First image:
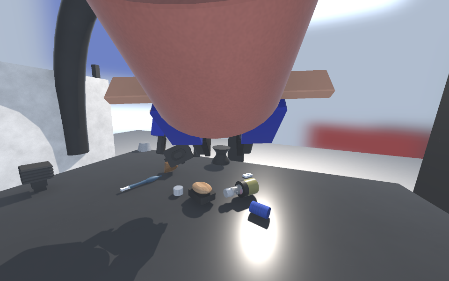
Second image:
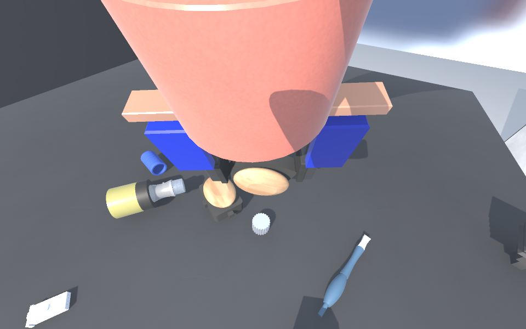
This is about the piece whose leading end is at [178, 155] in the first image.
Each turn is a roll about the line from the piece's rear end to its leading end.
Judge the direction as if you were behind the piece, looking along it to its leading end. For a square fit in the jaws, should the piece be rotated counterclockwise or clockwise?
Counterclockwise

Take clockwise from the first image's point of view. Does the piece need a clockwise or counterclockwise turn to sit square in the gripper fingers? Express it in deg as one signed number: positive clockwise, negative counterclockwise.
30.9

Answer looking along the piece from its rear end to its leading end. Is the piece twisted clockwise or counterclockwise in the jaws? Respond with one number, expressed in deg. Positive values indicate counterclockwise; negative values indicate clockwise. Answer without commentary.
-30.9
